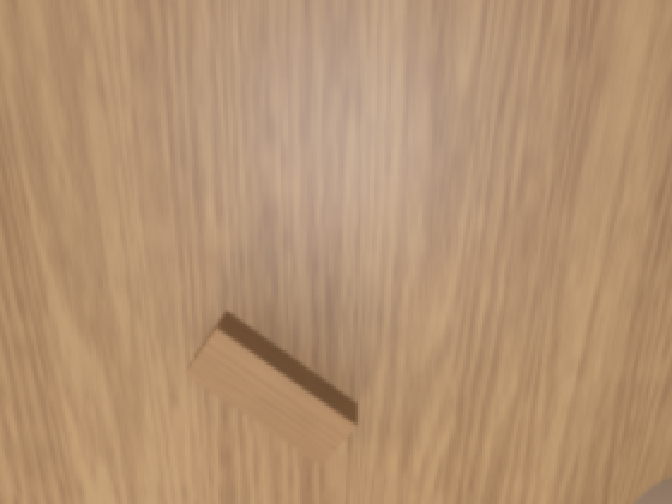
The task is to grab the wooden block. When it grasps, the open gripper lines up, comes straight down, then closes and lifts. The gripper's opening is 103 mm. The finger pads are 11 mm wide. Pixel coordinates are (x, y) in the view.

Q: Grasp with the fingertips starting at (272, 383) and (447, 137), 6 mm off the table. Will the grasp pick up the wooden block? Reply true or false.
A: false
